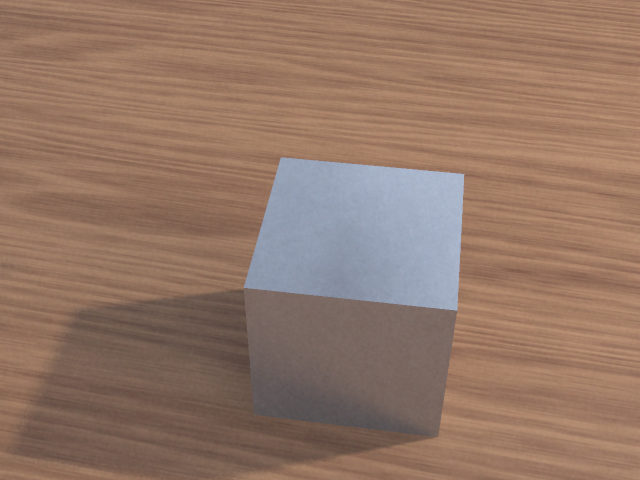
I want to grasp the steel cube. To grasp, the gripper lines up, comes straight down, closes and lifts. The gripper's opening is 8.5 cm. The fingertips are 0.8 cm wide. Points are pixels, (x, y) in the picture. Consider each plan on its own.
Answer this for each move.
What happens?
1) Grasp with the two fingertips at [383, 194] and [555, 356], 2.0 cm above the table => It slips out of the fingers as they lift.
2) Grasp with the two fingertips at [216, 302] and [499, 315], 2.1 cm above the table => It's held firmly, and lifts cleanly.
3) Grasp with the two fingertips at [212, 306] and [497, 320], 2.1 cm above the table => It's held firmly, and lifts cleanly.
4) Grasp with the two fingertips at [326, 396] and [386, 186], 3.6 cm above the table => It's held firmly, and lifts cleanly.
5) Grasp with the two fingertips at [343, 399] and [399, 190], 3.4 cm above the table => It's held firmly, and lifts cleanly.
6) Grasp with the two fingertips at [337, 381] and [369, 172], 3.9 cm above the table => It's held firmly, and lifts cleanly.
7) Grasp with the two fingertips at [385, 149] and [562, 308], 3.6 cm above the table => It slips out as the fingers close.
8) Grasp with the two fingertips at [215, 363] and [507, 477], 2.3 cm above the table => It slips out of the fingers as they lift.
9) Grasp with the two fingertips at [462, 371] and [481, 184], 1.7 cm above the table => A finger hits the steel cube on the way in.
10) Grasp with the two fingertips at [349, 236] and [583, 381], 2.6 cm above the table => A finger hits the steel cube on the way in.
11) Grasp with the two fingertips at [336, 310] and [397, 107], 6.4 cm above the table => The fingers miss it, and close on air.
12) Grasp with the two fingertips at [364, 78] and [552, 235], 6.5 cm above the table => The fingers miss it, and close on air.
